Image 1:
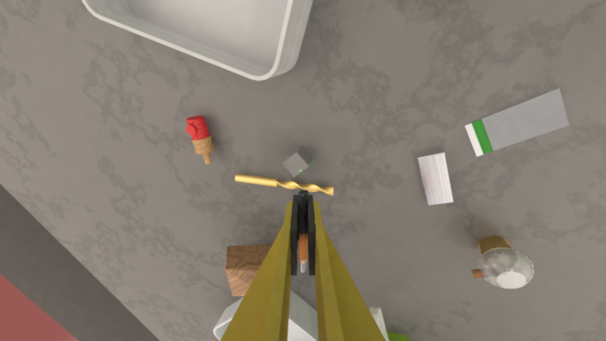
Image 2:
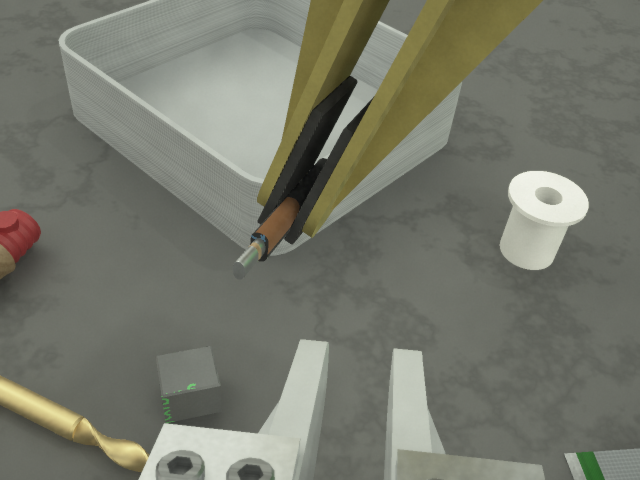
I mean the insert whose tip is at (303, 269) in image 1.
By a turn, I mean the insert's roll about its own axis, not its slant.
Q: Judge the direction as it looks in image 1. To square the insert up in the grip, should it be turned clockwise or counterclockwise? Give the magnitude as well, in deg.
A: 16.8 degrees counterclockwise

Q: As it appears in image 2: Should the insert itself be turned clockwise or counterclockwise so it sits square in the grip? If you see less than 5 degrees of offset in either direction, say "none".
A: clockwise
